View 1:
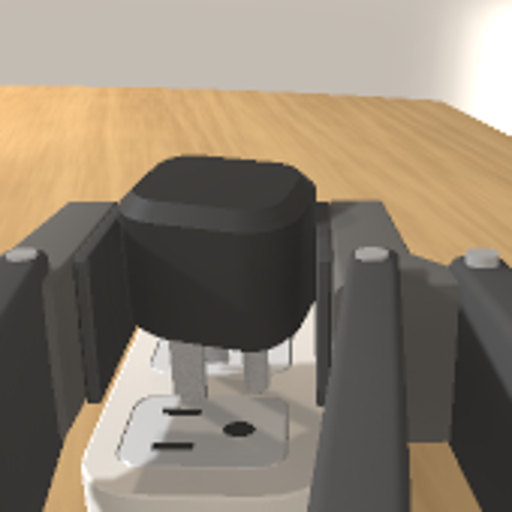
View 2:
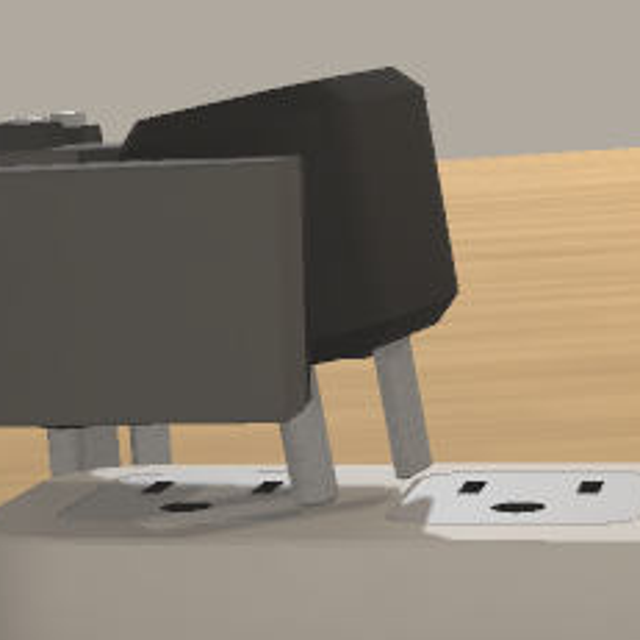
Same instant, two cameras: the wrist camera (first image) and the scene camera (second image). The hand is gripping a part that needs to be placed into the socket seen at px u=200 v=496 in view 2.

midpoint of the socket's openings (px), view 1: (206, 429)
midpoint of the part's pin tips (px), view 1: (227, 382)
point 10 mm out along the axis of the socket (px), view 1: (203, 377)
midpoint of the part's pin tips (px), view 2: (341, 490)
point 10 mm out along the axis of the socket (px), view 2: (195, 405)
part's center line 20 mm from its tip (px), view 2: (306, 304)
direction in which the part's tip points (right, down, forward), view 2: [0.21, 0.95, 0.25]
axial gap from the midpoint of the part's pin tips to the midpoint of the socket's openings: 1 mm
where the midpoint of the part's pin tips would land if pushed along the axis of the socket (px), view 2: (342, 500)
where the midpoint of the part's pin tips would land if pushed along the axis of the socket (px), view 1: (227, 387)

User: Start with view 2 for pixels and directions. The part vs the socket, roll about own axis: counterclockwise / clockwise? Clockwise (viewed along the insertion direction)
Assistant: clockwise

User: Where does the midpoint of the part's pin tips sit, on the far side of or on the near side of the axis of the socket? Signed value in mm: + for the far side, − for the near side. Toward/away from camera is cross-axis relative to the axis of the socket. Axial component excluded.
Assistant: -6

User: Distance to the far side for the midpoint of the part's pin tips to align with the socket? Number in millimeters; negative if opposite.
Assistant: 6

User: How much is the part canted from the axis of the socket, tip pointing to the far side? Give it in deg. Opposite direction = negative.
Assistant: -2

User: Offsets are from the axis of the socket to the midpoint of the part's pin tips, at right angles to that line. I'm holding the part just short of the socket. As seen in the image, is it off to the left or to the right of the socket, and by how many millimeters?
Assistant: To the right, 15 mm

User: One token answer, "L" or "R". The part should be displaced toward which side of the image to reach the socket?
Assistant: L

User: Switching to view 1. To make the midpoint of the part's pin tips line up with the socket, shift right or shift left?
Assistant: left

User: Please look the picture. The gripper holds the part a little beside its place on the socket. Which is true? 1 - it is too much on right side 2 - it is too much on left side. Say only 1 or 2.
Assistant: 1

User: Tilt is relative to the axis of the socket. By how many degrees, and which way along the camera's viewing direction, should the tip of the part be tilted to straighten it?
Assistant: 9° toward the camera
